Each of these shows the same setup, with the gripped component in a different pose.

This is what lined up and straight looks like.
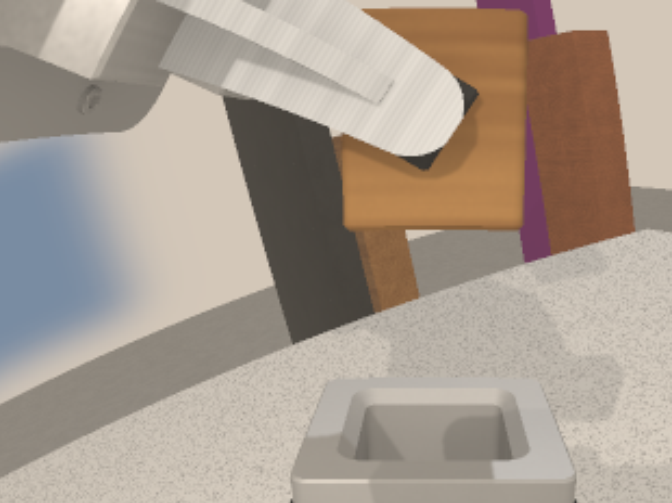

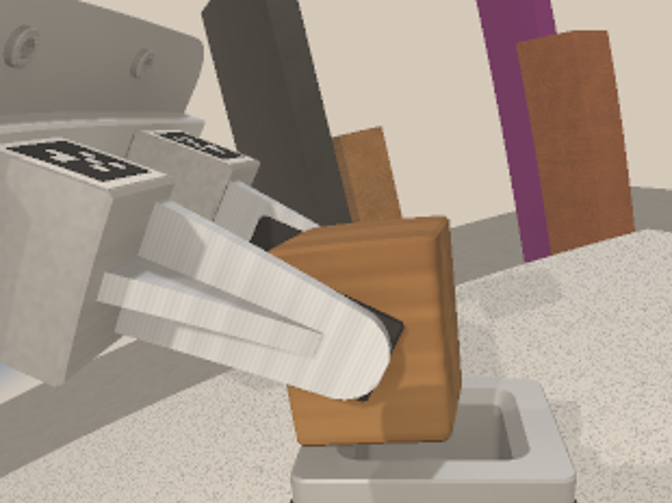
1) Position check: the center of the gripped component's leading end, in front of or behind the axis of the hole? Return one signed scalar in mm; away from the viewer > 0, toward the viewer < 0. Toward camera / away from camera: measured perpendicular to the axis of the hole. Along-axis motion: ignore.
0
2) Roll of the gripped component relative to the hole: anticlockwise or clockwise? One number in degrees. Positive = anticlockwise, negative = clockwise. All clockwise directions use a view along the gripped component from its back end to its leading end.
-7
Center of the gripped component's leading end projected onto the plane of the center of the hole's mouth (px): [385, 420]

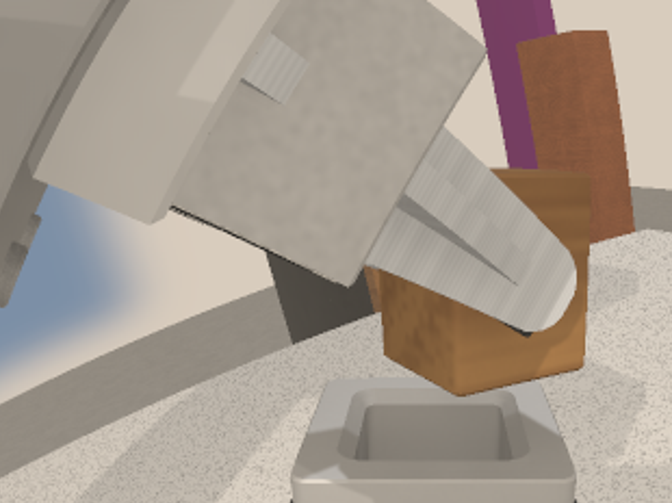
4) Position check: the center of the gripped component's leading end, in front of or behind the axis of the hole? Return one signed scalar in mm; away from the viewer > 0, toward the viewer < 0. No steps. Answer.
0
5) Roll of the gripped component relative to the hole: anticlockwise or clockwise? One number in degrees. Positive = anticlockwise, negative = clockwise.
30
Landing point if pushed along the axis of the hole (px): [479, 420]

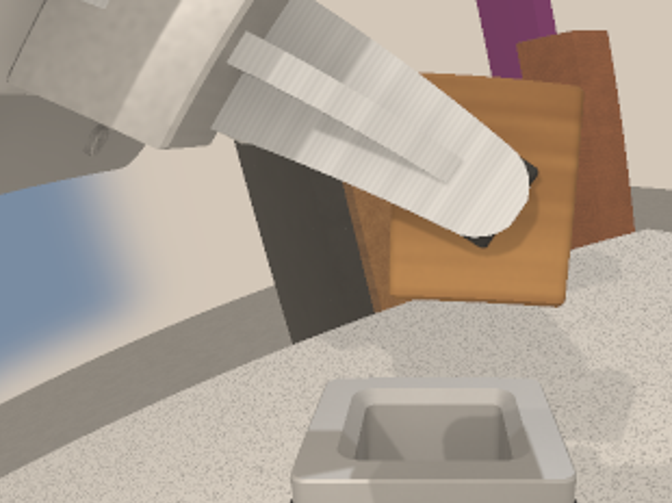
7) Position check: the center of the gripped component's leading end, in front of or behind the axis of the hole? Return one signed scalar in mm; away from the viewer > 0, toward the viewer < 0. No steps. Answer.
-2
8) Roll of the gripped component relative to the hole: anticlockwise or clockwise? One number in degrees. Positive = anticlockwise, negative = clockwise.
2
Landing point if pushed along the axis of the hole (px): [467, 425]

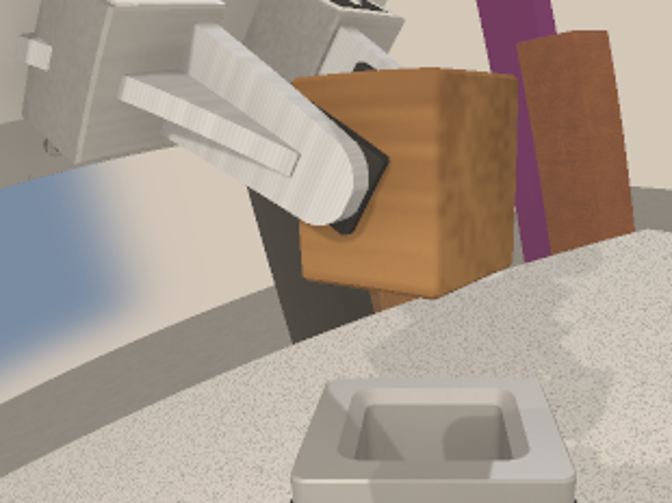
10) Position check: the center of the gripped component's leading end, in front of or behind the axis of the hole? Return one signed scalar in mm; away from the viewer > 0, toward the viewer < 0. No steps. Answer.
0
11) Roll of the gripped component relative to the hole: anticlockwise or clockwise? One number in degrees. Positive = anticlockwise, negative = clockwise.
-32
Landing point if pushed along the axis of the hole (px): [412, 419]

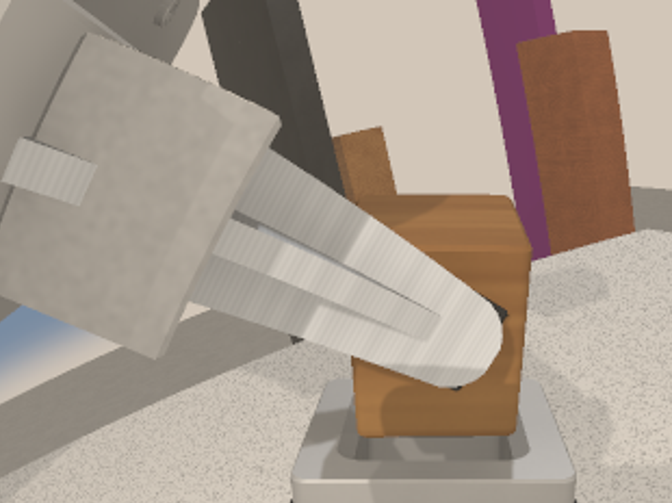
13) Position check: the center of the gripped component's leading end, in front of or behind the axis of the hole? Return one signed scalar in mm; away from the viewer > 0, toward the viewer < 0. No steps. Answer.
0
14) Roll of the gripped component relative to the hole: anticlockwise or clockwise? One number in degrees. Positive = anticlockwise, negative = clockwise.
1
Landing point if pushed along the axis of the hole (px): [435, 419]

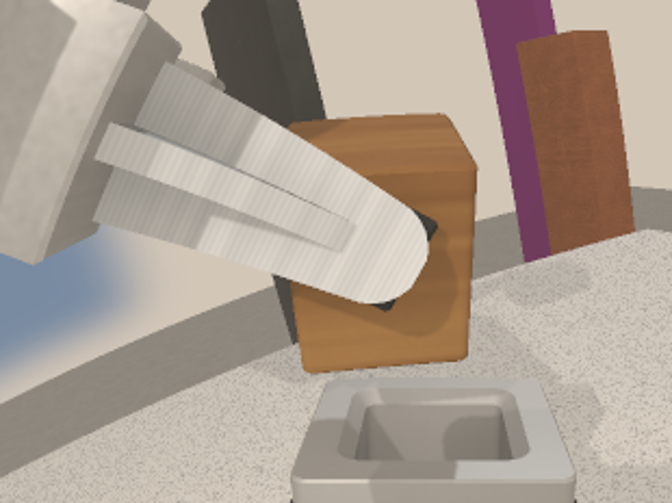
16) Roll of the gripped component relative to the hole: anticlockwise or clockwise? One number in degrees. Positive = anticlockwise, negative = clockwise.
8
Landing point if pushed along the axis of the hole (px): [383, 420]

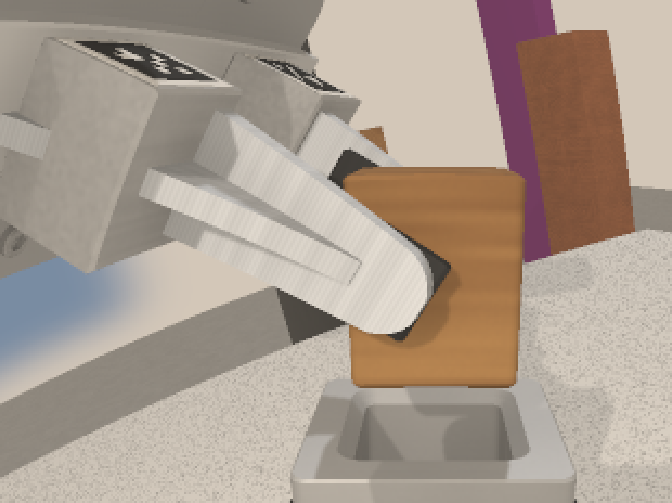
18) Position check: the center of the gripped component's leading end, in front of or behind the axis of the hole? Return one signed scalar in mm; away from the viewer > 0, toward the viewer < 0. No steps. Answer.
0
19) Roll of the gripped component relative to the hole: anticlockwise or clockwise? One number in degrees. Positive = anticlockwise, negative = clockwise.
0
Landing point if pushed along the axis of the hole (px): [434, 420]
